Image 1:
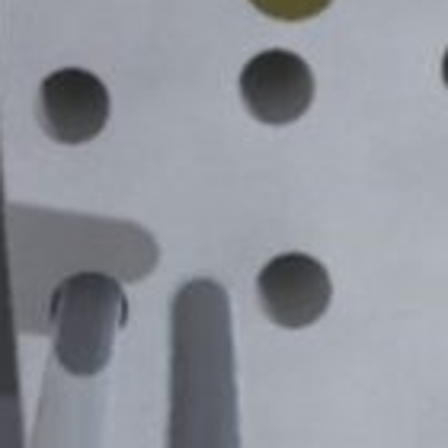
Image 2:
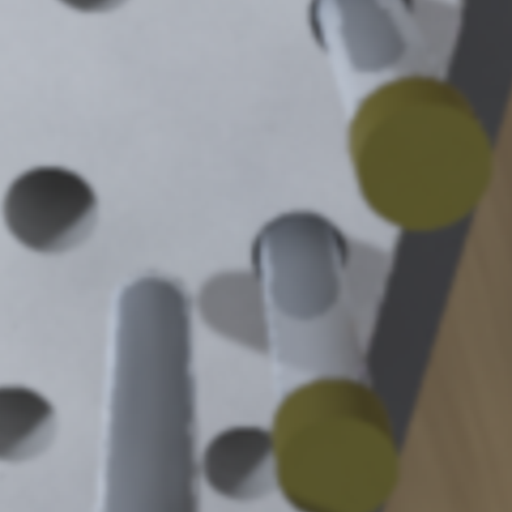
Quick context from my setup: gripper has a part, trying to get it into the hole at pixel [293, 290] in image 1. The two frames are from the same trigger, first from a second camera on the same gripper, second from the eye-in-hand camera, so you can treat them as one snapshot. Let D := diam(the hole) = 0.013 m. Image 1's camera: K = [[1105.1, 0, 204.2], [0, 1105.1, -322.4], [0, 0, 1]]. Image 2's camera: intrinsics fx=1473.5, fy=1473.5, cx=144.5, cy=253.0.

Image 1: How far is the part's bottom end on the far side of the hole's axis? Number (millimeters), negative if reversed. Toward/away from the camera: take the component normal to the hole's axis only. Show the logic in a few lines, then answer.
Image 1: leading end at (202, 300), hole at (293, 290)
Image 2: leading end at (151, 302), hole at (50, 210)
Let g be the gap along the axis, d the offset away from image 1's camera, and s the offset to the right in image 1
s ≈ -14.9 mm
In image 1 it looks -1.0 mm out along the axis: 0.5 g + 0.87 d + 0.06 s = -1.0
In image 2 it looks 9.3 mm out along the axis: 0.4 g - 0.91 d + 0.04 s = 9.3
Solving: g = 10.6 mm, d = -6.2 mm
So: -6.2

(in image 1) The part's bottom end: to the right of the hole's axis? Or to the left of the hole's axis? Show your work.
Leading end at (202, 300), hole at (293, 290)
Gap along the axis ≈ 10.5 mm
Pushed straight in, it lands at (201, 264)
Its miss has a component of 89.2 px to the left
Scale that way ≈ 6.0 px/mm
Offset = 89.2 / 6.0 = 14.9 mm
So: Left
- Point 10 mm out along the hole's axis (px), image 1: (300, 326)
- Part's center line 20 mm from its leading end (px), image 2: (150, 379)
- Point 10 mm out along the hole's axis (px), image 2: (44, 241)
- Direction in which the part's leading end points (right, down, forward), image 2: [0.01, -0.42, 0.91]
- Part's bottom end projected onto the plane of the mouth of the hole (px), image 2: (152, 268)
